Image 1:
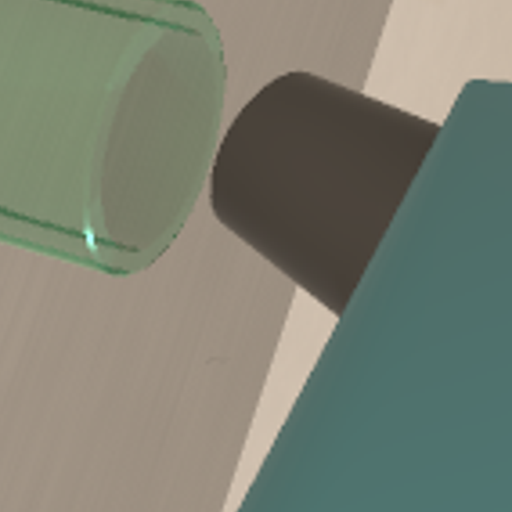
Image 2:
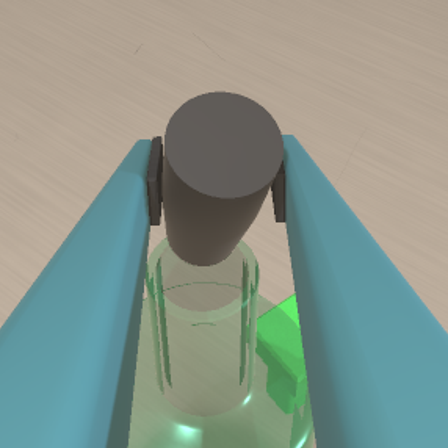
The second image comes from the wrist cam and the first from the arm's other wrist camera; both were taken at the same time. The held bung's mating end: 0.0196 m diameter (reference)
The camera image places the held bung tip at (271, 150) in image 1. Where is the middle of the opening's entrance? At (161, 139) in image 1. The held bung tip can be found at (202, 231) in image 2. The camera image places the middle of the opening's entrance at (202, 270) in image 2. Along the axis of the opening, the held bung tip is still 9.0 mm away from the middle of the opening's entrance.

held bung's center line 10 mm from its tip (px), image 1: (357, 200)
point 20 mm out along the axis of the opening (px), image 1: (369, 196)
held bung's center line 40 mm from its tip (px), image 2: (223, 144)
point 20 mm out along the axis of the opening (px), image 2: (200, 212)
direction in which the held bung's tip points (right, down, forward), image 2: [-0.08, 0.54, 0.84]
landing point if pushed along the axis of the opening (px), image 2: (202, 257)
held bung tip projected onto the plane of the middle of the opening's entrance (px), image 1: (180, 126)
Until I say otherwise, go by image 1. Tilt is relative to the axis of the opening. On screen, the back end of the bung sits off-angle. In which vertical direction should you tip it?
Up
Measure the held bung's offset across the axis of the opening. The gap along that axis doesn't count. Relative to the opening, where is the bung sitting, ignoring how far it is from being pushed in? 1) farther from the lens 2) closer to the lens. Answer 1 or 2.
1
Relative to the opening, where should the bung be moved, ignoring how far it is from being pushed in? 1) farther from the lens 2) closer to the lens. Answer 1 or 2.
2
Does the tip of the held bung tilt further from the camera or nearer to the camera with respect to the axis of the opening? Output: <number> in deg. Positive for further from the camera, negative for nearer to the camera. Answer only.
11
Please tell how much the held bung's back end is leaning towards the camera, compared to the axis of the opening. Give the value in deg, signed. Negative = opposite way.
11
